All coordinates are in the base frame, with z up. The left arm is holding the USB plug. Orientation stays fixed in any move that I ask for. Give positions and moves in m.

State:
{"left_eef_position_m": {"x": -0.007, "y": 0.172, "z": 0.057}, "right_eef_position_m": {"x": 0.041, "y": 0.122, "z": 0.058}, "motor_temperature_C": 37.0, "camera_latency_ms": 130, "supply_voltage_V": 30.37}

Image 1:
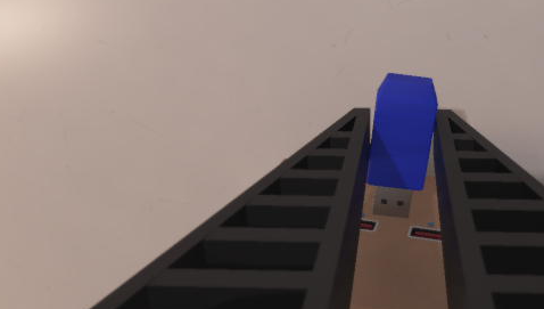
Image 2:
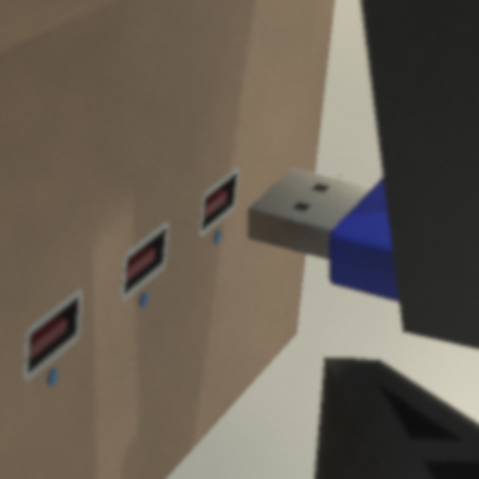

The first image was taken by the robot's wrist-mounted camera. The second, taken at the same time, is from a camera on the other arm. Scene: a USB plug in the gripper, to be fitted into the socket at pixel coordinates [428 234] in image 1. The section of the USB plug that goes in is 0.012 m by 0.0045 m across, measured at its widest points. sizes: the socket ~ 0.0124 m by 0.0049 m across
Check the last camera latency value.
130 ms
